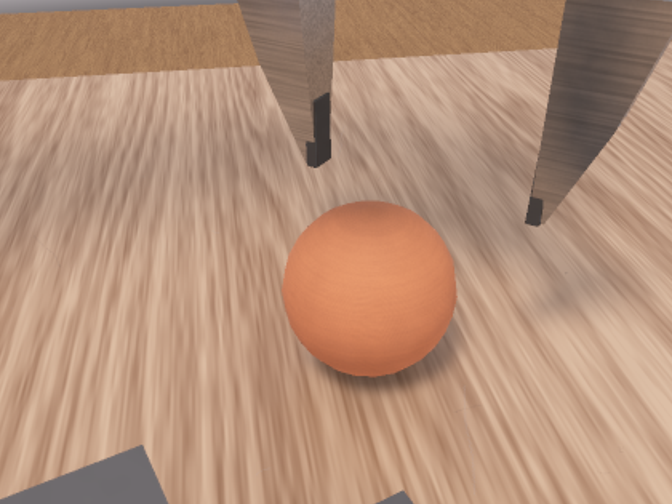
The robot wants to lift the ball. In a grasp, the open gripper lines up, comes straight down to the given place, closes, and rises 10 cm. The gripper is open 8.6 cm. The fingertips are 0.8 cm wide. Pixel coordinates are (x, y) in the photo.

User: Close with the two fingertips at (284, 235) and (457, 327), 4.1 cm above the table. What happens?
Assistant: It's held firmly, and lifts cleanly.
